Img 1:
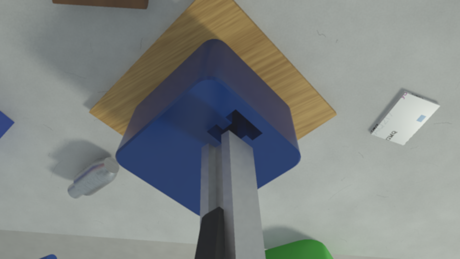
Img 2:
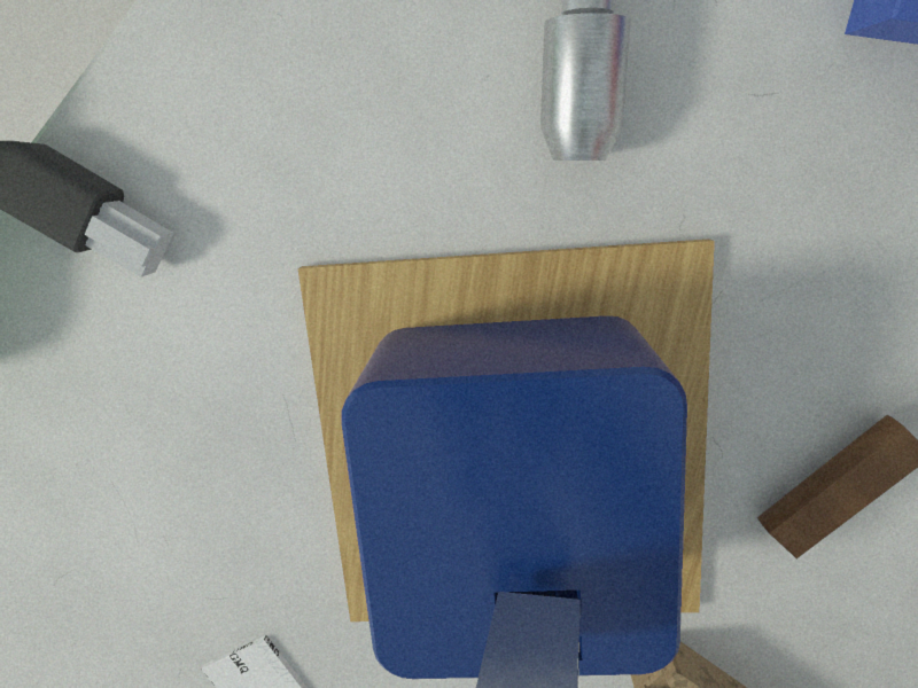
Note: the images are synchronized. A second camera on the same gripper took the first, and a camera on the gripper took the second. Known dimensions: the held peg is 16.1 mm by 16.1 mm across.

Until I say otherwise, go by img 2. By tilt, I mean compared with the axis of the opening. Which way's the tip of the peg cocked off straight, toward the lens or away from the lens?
Away

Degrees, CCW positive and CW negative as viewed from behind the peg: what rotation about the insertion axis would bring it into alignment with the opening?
2°

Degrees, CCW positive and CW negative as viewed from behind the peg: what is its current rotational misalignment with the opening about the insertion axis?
-2°

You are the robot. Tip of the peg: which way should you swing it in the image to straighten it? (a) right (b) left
b

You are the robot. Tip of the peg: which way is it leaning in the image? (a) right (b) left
a

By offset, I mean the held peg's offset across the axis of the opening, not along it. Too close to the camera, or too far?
Too close.

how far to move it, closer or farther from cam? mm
farther, 4.8 mm

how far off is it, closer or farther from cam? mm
closer, 4.8 mm
